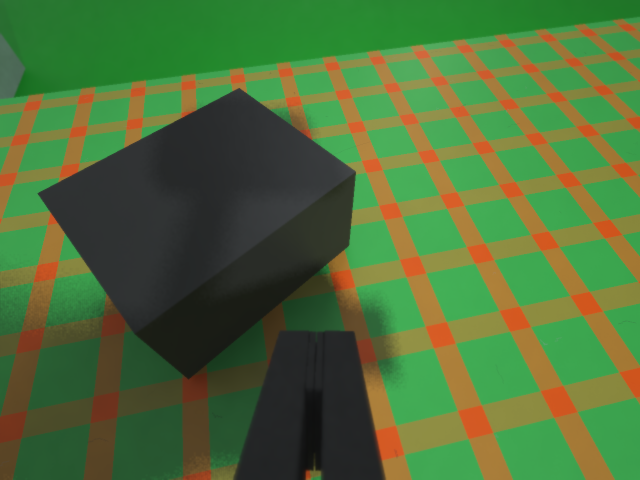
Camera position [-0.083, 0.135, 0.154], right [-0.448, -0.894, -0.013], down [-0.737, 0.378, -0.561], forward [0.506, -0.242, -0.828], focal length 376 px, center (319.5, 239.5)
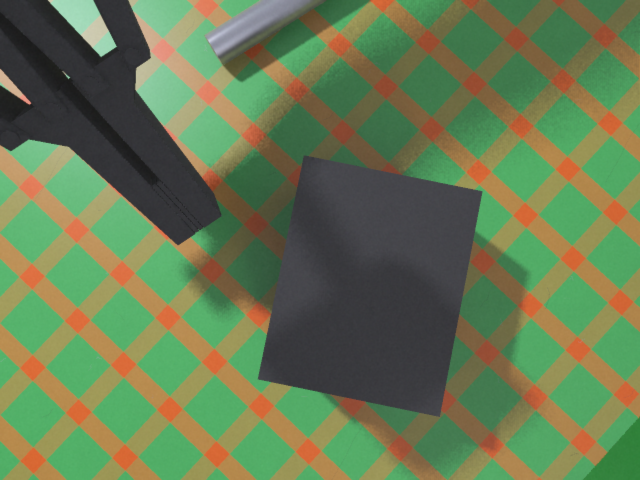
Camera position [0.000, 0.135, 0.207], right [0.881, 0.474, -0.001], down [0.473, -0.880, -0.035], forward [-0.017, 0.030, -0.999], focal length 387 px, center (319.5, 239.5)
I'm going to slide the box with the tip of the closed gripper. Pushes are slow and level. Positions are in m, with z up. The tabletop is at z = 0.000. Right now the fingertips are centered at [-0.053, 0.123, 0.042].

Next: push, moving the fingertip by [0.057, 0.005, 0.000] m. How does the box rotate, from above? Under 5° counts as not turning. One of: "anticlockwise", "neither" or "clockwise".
neither

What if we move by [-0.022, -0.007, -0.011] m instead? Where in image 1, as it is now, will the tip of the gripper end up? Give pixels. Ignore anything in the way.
[371, 432]

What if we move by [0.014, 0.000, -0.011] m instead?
[299, 337]

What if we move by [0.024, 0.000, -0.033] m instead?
[291, 334]

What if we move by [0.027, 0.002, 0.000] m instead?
[276, 294]
